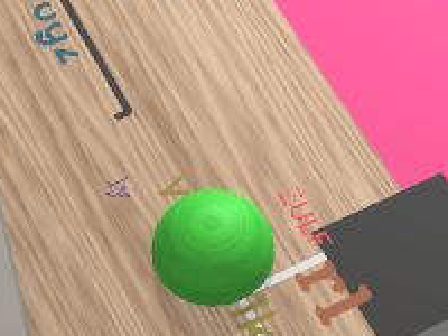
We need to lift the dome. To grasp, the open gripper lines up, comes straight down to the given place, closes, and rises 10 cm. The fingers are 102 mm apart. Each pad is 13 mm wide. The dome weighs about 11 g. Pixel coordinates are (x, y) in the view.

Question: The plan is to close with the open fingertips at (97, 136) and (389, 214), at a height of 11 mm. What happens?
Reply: The fingers miss it, and close on air.
